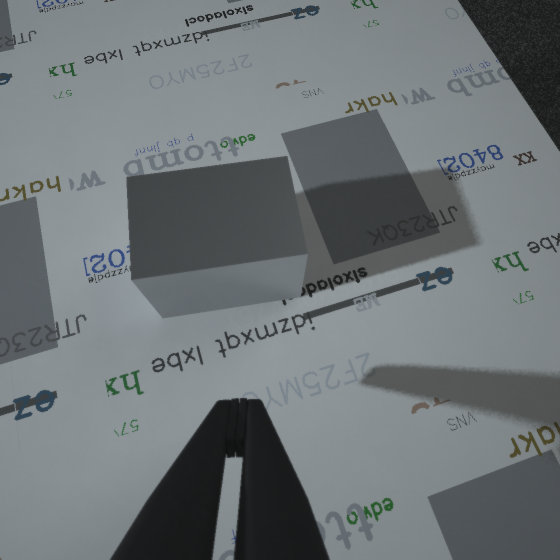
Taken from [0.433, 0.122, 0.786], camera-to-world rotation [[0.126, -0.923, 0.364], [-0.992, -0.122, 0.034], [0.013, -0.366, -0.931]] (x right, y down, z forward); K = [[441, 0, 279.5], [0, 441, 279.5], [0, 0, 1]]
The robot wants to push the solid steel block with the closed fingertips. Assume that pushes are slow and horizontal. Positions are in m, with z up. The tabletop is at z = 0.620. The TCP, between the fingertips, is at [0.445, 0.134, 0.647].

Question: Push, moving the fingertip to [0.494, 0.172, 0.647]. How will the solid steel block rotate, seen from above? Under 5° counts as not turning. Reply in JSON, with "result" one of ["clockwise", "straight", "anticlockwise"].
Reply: {"result": "clockwise"}

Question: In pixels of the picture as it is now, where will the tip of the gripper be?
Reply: [154, 246]

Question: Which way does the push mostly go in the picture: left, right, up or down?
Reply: up

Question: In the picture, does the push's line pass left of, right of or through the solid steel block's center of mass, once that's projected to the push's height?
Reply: Left of it

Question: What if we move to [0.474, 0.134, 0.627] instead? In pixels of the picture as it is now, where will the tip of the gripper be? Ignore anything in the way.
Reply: [256, 331]
